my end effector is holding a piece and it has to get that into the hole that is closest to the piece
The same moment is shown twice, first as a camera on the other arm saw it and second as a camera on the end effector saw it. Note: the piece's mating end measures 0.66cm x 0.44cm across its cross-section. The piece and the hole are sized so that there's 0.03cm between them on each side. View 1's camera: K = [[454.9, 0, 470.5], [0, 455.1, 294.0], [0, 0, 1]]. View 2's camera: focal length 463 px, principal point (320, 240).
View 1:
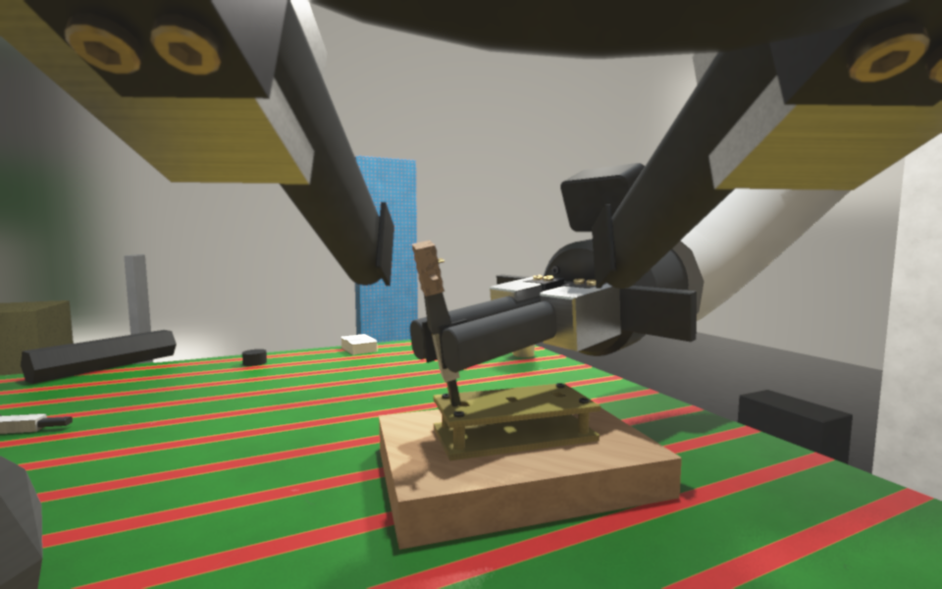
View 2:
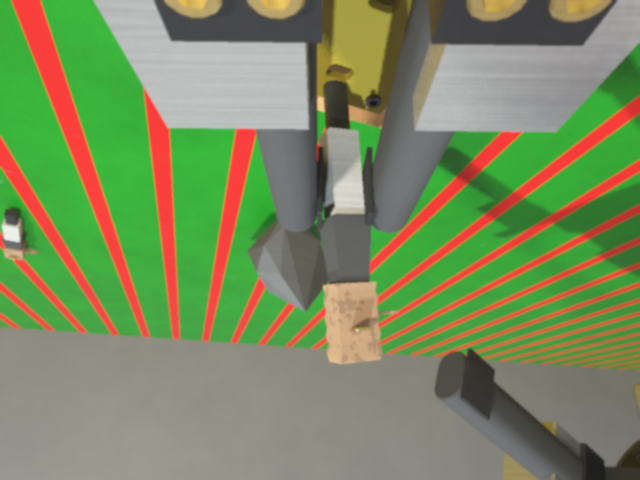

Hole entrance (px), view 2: (340, 73)

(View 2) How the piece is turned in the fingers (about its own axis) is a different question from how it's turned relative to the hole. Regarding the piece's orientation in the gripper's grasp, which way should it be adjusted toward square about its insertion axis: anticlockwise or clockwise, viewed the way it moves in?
Anticlockwise

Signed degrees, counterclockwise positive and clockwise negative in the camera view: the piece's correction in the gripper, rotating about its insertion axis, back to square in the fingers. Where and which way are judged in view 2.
24°

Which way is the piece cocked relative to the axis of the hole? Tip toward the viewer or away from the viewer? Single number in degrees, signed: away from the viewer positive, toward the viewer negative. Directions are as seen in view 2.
-16

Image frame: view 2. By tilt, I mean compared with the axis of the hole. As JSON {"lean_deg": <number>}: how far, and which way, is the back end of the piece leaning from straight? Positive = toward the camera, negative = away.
{"lean_deg": -16}
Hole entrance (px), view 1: (463, 403)

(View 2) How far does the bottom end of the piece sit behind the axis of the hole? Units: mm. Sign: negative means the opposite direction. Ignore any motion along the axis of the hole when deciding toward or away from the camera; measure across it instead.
3.4

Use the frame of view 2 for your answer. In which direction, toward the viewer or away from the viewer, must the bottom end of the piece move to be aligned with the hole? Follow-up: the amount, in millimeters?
Toward, 3.4 mm

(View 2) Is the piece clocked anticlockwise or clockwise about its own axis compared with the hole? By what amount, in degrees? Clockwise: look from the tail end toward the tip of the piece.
Clockwise, 1°
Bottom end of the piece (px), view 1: (455, 402)
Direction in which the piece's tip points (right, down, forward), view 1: [0.16, 0.93, 0.34]
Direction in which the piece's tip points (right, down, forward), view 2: [-0.06, -0.99, 0.14]
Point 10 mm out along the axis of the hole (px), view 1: (463, 382)
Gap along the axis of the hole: 1.0 mm

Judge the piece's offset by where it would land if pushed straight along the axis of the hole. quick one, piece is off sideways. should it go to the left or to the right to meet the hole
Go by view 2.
to the right

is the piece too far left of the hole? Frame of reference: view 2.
yes
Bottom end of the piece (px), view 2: (334, 85)

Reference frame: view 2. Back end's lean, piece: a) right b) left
a

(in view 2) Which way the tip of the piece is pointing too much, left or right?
It points too much to the left.
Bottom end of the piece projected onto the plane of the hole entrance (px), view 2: (334, 82)
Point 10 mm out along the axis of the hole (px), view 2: (340, 102)
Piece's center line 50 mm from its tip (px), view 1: (435, 302)
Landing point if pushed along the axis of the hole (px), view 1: (455, 404)
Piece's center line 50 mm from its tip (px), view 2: (347, 262)
